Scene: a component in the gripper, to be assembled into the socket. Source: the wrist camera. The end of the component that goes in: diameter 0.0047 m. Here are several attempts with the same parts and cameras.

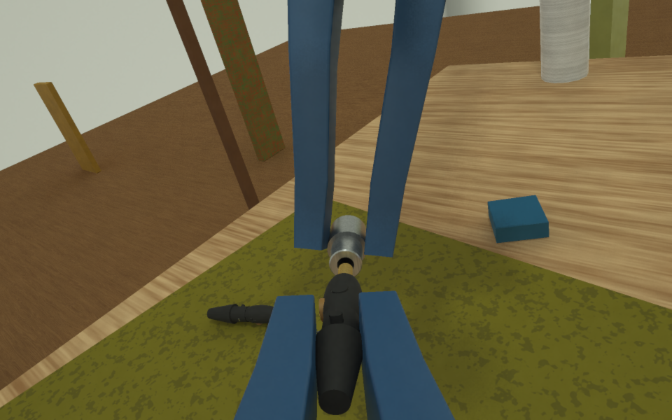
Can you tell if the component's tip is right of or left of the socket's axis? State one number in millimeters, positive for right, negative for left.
0
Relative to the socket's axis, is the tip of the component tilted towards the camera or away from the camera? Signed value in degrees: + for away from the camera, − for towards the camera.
0.0
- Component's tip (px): (345, 269)

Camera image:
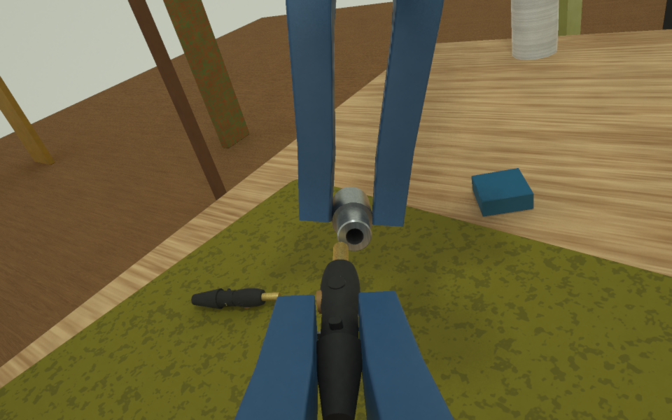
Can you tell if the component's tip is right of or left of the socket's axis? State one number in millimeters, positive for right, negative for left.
-5
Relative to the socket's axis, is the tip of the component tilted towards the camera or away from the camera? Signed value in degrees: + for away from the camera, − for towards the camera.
-12.4
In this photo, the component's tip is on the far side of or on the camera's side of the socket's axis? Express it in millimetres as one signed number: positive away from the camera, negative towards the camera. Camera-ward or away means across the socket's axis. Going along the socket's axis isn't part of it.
3
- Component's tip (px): (340, 247)

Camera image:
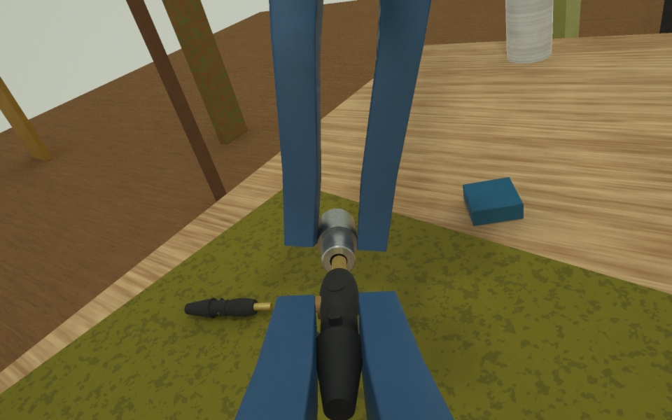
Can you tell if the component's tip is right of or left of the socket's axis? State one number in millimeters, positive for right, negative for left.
0
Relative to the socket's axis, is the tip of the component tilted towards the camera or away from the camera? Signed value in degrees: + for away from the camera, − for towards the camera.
-2.4
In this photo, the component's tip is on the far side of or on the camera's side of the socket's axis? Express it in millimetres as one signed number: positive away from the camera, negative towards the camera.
0
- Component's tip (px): (339, 261)

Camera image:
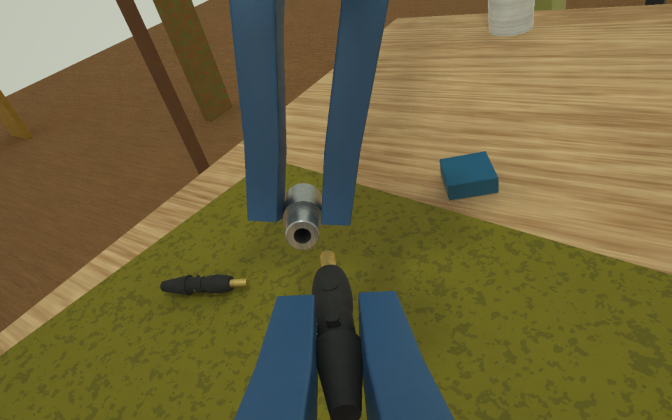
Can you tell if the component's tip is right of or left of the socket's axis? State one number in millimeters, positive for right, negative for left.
8
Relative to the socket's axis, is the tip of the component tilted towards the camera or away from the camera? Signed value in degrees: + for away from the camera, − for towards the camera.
-3.5
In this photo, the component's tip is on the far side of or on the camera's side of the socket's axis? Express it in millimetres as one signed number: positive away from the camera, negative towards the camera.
5
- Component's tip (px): (327, 255)

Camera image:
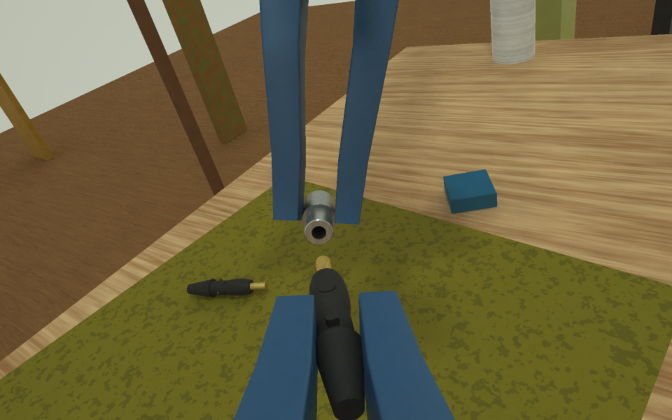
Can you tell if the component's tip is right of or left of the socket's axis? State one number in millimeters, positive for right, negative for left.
1
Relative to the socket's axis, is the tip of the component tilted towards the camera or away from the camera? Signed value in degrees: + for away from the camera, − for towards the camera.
-2.7
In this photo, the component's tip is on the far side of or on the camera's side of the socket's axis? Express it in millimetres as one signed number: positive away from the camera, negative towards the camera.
-4
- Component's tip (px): (322, 261)

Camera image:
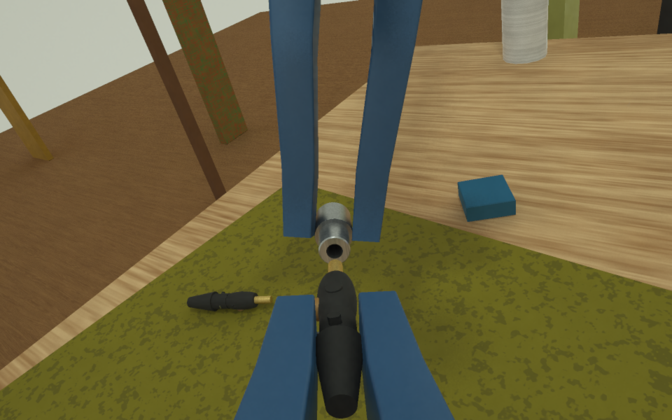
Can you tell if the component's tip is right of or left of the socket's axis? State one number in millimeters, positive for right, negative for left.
0
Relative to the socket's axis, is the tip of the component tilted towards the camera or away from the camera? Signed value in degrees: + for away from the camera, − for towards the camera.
0.0
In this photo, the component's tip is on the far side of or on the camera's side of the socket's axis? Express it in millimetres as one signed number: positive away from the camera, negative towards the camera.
0
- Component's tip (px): (335, 265)

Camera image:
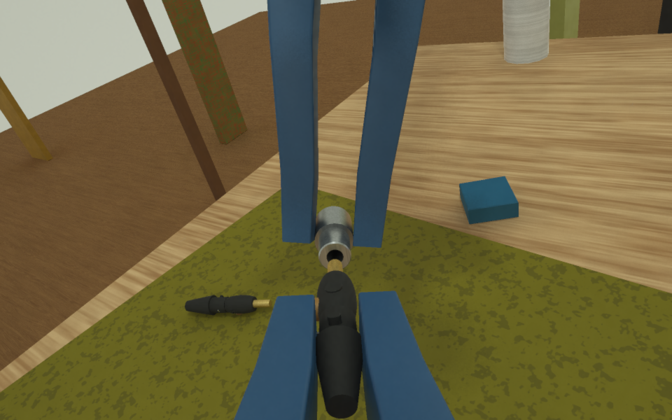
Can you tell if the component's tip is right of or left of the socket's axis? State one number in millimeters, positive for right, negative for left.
0
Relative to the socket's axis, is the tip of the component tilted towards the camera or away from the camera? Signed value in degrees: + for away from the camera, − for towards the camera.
-0.1
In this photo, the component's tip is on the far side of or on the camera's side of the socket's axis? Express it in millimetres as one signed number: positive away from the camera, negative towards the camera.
0
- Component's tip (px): (334, 265)

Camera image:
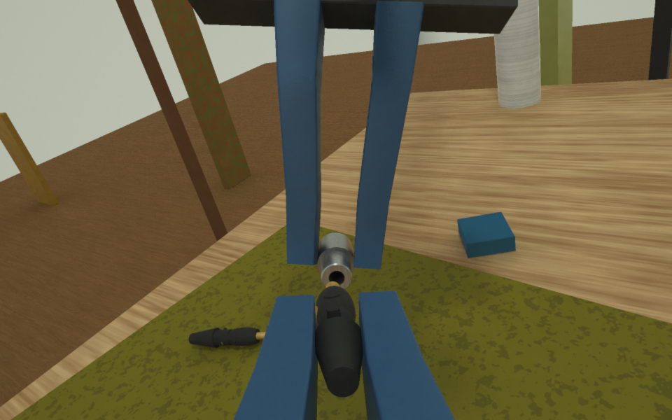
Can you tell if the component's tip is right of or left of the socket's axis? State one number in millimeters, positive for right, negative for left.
-1
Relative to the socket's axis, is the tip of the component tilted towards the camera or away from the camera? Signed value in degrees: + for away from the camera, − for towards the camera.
8.3
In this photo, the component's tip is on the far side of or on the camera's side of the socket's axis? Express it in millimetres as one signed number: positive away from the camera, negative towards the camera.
-2
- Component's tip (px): (332, 288)
